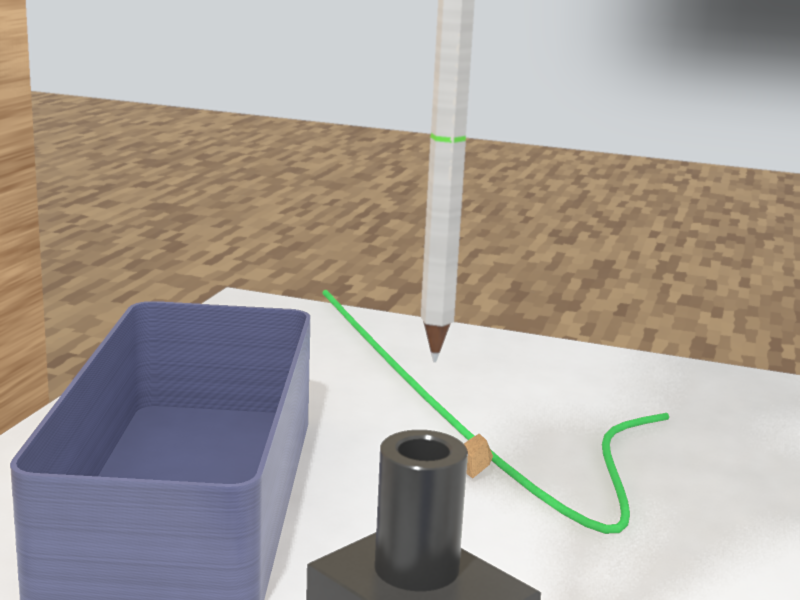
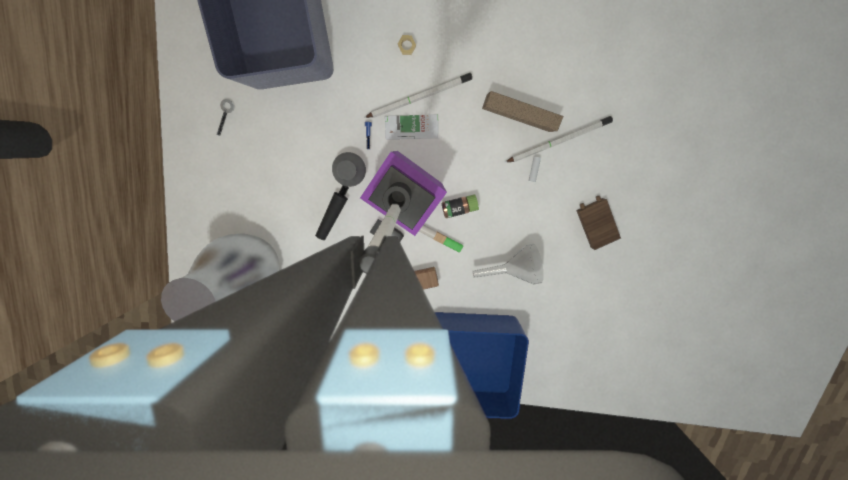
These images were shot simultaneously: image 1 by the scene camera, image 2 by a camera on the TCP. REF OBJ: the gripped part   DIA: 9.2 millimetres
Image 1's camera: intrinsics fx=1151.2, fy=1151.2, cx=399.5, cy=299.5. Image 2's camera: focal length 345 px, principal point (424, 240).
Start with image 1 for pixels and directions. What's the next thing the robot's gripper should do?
It's lined up and straight, so slide it straight in.
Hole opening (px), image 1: (423, 448)
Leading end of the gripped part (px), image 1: (434, 362)
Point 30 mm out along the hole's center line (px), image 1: (429, 348)
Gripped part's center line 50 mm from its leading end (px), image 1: (445, 182)
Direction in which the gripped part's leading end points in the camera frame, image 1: [-0.05, 0.94, 0.33]
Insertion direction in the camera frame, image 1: [-0.05, 0.94, 0.33]
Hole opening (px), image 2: (396, 200)
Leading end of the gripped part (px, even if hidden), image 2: (396, 206)
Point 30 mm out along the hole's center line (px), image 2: (393, 205)
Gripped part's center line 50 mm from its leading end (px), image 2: (390, 219)
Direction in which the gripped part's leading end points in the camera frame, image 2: [0.00, -0.26, 0.97]
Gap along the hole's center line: 0.0270 m
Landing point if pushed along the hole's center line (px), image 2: (398, 201)
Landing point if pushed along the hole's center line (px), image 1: (429, 451)
